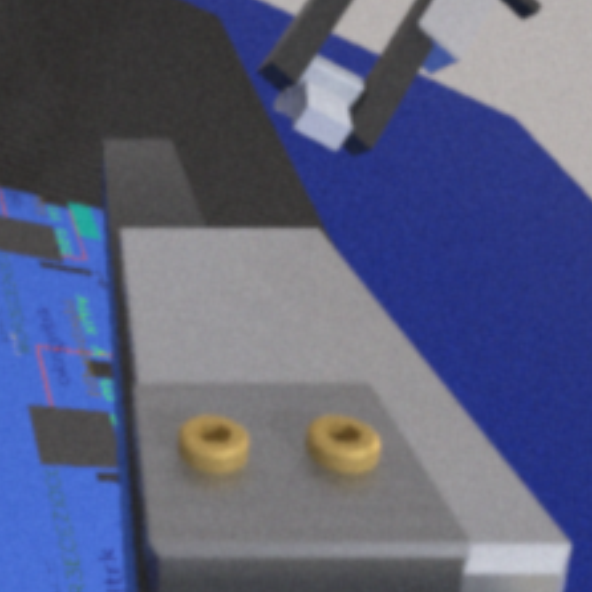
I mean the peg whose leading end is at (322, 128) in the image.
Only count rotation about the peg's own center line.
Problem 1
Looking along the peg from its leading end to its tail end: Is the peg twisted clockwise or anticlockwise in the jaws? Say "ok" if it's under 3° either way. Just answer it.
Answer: Anticlockwise
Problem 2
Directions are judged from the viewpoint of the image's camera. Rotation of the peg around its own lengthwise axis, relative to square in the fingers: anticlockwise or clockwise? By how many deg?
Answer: Anticlockwise, 13.4°
